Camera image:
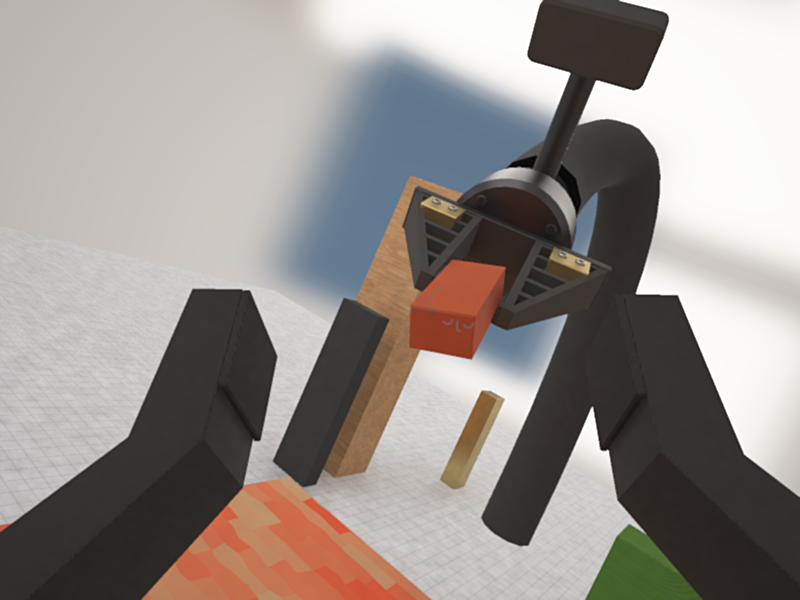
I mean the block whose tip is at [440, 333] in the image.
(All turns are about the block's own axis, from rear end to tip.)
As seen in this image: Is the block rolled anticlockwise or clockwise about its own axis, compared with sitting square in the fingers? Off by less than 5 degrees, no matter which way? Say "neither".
anticlockwise
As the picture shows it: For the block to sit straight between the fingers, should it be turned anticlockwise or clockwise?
clockwise
